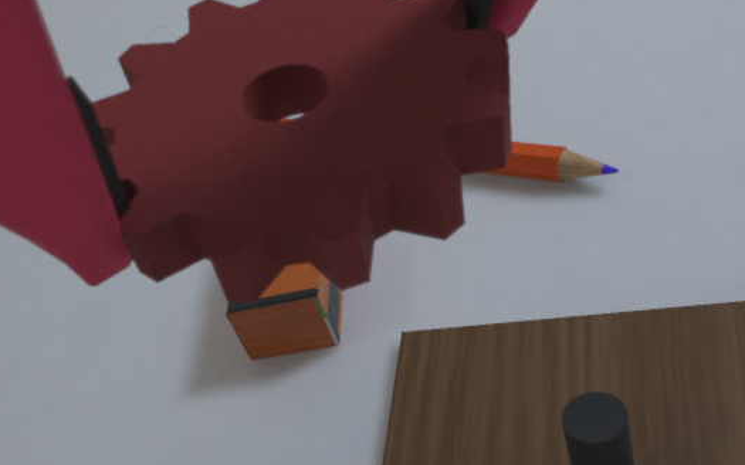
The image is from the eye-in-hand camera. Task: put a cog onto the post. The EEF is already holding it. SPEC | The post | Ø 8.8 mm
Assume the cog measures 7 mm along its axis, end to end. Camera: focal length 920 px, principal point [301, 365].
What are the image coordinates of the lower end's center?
[297, 141]
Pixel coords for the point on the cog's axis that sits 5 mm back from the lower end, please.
[288, 108]
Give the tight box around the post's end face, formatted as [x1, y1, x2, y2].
[561, 391, 627, 442]
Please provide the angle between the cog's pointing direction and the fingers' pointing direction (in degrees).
18 degrees
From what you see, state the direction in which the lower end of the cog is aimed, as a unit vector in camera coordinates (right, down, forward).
[0.20, 0.59, 0.78]
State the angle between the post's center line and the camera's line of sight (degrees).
37 degrees
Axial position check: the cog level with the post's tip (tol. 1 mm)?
no
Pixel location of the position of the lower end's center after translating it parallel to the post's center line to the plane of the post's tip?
[391, 373]
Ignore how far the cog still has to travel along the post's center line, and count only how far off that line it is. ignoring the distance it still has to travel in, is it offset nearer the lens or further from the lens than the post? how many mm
further from the lens, 18 mm
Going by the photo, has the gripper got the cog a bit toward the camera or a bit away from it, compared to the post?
A bit away from the camera, 18 mm.
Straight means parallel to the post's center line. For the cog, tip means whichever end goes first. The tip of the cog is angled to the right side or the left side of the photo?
It is angled to the left side.
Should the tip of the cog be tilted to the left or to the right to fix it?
The tip should be tilted to the right.
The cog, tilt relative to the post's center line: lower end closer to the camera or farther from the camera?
farther
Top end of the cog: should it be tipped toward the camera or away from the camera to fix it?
away
